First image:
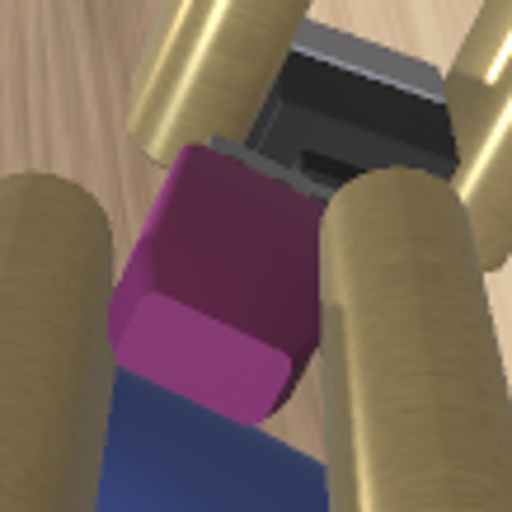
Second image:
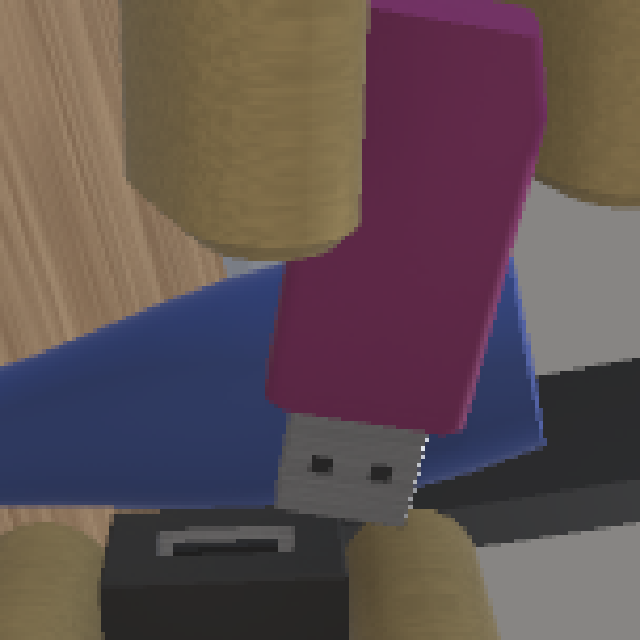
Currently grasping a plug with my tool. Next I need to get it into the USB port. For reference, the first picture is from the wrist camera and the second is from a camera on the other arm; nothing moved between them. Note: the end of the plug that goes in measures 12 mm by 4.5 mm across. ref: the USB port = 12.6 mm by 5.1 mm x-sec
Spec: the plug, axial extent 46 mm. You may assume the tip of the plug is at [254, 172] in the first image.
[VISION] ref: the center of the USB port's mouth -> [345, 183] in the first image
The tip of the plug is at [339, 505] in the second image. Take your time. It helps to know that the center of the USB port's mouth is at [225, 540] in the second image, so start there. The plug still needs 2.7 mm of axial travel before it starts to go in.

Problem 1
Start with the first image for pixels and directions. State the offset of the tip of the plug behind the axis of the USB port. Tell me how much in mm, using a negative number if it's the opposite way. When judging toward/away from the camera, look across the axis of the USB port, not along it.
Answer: -3.9
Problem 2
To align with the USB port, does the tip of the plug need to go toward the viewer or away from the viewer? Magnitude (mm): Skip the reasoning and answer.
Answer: 3.9 mm away
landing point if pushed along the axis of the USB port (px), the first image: [254, 159]
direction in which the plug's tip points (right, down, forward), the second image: [-0.17, 0.83, 0.54]
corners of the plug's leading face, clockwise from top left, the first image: [213, 131], [313, 179], [294, 214], [196, 166]
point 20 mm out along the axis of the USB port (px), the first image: [356, 293]
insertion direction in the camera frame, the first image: [-0.04, -0.49, 0.87]
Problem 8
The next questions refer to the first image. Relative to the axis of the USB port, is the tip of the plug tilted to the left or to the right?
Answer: right
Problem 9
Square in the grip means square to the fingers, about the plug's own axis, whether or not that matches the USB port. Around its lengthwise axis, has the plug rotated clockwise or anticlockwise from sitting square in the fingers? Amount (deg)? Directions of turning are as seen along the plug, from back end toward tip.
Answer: 26.7° clockwise
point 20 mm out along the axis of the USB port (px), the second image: [214, 334]
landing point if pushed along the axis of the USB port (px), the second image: [340, 531]
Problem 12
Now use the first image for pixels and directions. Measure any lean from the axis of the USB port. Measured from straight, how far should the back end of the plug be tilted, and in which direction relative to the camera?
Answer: 14.1°, away from the camera
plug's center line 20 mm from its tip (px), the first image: [236, 240]
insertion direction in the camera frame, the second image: [0.02, 0.92, 0.39]
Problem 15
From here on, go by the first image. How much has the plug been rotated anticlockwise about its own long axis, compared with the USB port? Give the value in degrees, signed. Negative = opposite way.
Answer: -2.9
